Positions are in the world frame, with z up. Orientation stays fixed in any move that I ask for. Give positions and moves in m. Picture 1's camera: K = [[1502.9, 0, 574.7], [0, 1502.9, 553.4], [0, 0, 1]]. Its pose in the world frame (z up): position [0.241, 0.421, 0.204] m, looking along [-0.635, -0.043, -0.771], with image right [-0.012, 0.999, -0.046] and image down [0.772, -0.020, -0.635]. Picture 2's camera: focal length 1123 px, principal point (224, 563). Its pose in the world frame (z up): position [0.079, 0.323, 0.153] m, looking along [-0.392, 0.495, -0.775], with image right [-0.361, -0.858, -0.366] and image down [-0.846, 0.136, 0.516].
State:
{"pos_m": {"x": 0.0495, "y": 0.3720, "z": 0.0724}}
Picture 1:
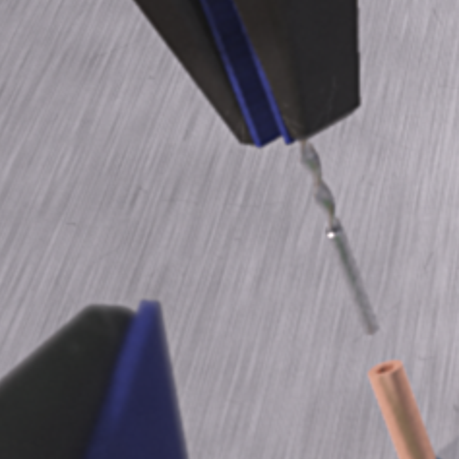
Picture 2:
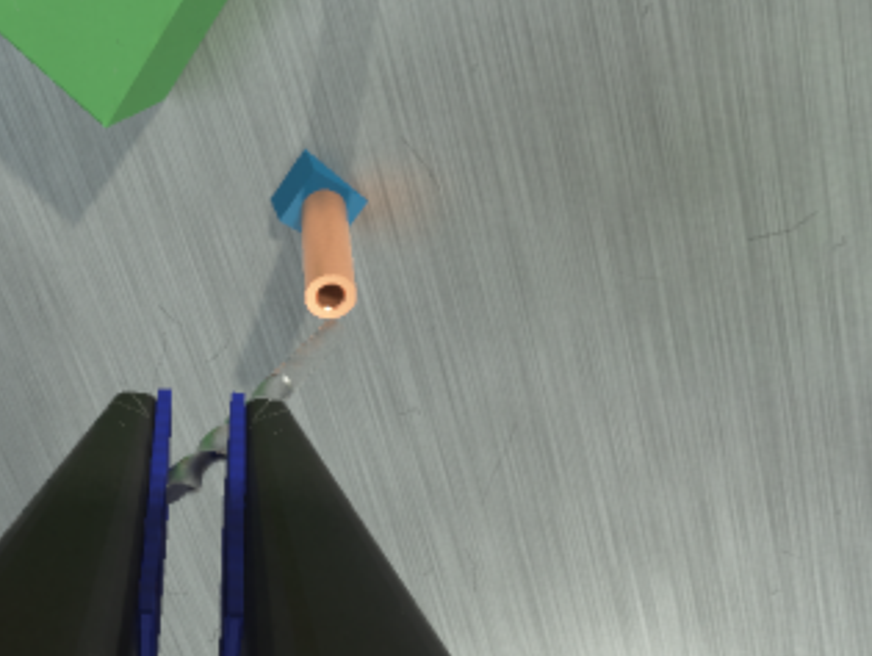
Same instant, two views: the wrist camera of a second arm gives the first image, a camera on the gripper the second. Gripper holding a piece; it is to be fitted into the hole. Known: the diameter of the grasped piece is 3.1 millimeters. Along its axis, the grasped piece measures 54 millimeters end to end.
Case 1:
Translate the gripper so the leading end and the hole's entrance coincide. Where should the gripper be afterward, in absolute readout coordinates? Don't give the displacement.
{"x": 0.0520, "y": 0.3737, "z": 0.0655}
